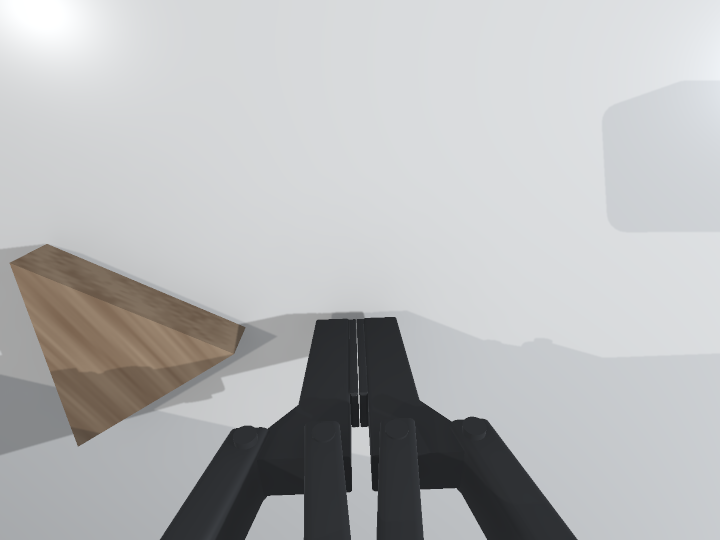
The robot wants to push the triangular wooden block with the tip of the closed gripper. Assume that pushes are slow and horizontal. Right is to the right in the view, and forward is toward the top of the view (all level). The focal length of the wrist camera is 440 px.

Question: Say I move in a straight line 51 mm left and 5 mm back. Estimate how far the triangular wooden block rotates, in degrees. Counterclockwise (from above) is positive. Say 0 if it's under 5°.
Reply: 0
